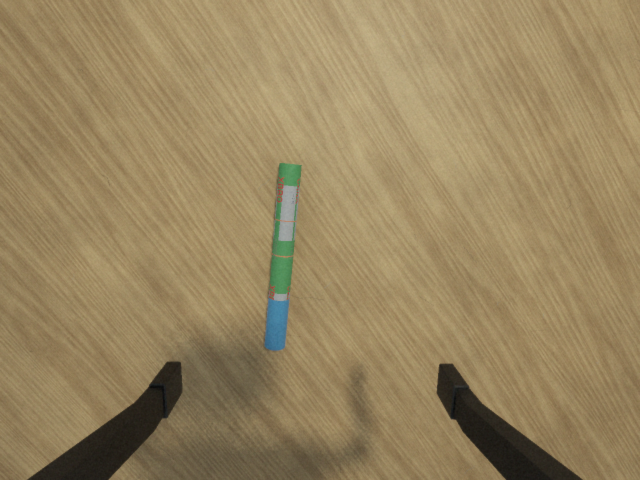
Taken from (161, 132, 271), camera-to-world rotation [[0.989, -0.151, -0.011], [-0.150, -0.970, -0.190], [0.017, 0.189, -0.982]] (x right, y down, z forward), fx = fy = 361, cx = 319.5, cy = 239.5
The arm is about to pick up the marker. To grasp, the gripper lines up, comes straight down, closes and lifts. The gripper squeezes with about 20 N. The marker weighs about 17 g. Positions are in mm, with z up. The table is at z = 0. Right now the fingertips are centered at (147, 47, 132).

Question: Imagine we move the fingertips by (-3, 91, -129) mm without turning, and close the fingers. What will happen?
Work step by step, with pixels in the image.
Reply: Open fingertips: (213, 163) and (362, 166)
Their height above the table: 2 mm
Way in: clear.
The fingers overlap it by 14 mm from their tips.
Width at the pads: 15 mm
Once gripped, the pads press on it head-on.
Weight: about 17 g
Center of mass: (282, 259), 68 mm horizontally from the middle of where it's gripped
The pads can hold that.
Answer: It's held firmly, and lifts cleanly.

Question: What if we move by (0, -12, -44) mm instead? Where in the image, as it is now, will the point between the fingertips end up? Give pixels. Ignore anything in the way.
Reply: (314, 351)

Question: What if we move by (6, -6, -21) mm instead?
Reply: (324, 361)

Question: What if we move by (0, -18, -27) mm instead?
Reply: (317, 380)

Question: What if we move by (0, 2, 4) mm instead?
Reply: (310, 379)

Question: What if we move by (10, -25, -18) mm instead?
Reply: (339, 399)

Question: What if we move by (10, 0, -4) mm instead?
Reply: (332, 369)

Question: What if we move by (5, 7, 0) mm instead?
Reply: (320, 361)

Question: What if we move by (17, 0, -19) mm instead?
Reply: (346, 350)
